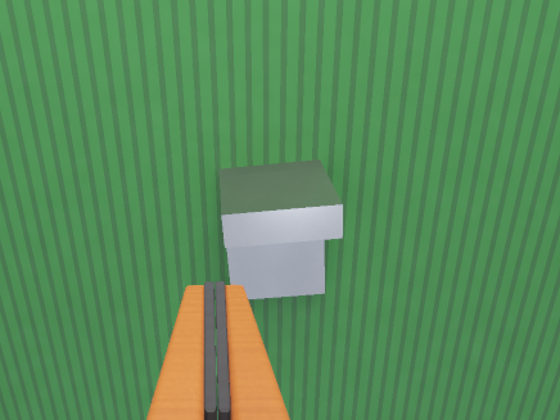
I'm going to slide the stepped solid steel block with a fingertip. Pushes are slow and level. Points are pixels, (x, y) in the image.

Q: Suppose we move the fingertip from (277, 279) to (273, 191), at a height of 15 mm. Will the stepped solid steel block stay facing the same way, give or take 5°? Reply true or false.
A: true

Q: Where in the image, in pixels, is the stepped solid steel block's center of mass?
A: (275, 221)

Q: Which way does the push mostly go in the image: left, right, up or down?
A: up
